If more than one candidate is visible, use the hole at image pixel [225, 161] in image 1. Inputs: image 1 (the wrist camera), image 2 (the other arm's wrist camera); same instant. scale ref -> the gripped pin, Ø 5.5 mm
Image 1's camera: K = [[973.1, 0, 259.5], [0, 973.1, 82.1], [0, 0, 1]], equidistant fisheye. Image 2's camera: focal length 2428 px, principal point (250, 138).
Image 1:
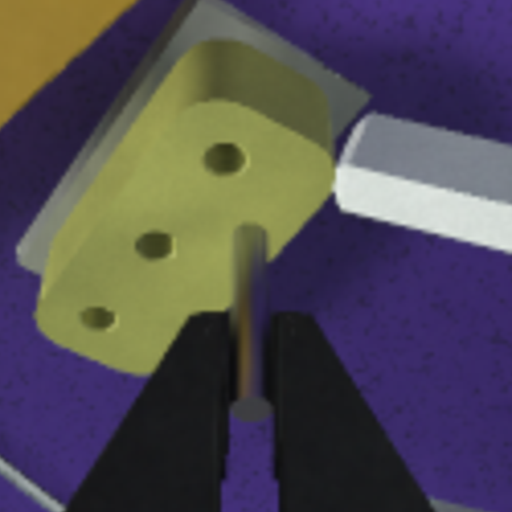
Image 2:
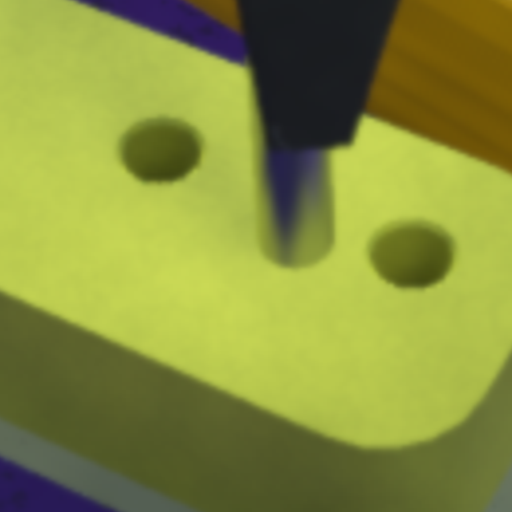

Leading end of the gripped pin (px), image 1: (249, 235)
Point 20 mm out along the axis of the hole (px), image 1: (221, 250)
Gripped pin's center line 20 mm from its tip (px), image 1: (250, 335)
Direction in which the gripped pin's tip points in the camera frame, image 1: [-0.01, -0.57, 0.82]
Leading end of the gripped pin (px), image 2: (295, 238)
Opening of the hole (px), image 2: (412, 254)
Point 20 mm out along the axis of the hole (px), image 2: (420, 68)
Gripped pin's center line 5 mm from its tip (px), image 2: (294, 193)
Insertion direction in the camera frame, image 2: [0.02, 0.67, 0.75]
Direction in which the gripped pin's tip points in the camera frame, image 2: [0.04, 0.66, 0.75]
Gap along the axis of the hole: 0.72 cm
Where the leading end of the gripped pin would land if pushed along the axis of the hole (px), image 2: (296, 301)
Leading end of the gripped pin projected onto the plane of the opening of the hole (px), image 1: (250, 204)
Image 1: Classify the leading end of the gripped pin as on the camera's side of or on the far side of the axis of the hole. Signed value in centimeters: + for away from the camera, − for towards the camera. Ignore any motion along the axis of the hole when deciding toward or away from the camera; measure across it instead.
+0.87
